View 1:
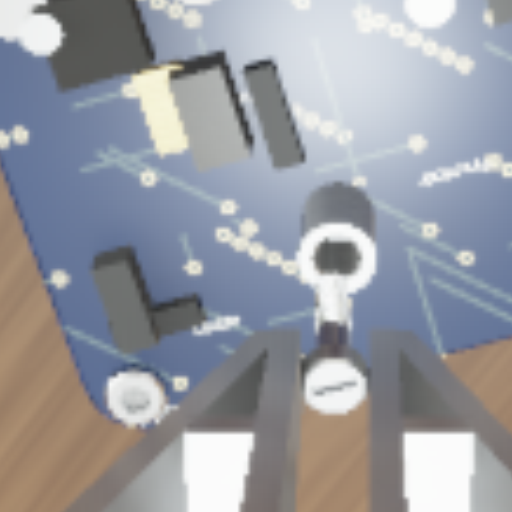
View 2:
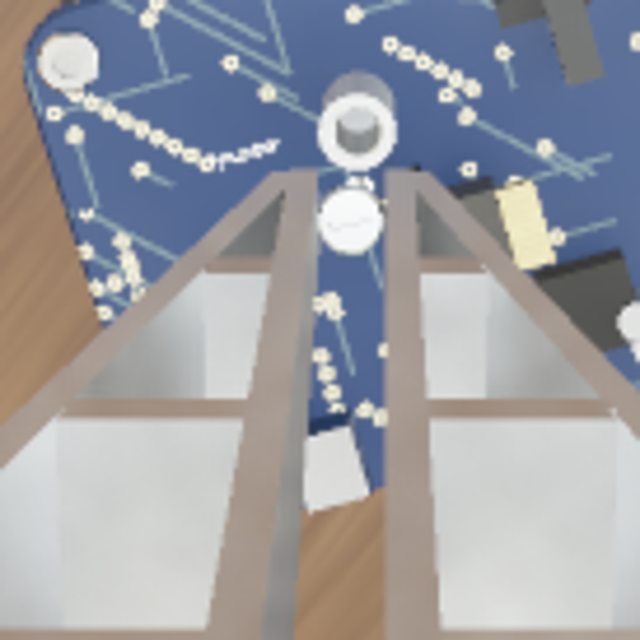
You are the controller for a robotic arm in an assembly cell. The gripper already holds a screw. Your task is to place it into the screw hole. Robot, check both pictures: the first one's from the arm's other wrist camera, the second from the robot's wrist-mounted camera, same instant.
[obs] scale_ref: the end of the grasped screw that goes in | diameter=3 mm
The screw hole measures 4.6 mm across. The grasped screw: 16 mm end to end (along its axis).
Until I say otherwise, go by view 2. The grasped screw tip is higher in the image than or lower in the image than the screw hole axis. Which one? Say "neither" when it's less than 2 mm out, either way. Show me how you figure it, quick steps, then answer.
Leading end at (359, 192), screw hole at (357, 132)
Gap along the axis ≈ 11.7 mm
Pushed straight in, it lands at (361, 159)
Its miss has a component of 27.2 px down in the image
Scale that way ≈ 9.91 px/mm
Offset = 27.2 / 9.91 = 2.7 mm
Answer: Lower
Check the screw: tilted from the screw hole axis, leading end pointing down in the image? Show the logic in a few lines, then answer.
Leading end at (359, 192)
10 mm back along its center line: (354, 209)
If it were straight, that would be at (357, 223)
The difference has a component of 13.9 px up in the image
At about 11.14 px/mm, that's 13.9 / 11.14 = 1.2 mm
Its rear end leans asin(1.2 / 10) = 7° that way, so its leading end points down in the image
Answer: Yes
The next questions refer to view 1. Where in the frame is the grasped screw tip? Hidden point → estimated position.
(331, 284)
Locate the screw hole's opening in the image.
(337, 259)
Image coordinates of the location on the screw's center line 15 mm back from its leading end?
(334, 380)
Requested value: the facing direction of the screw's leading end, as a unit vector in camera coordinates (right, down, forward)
[-0.03, -0.41, 0.91]
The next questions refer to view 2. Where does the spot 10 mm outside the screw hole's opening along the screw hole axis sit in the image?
(355, 158)
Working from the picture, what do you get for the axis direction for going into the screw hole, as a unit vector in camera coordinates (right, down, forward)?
[0.00, -0.09, 1.00]
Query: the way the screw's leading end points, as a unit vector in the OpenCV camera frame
[0.03, 0.03, 1.00]
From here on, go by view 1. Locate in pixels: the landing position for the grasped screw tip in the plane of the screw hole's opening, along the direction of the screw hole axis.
(332, 233)
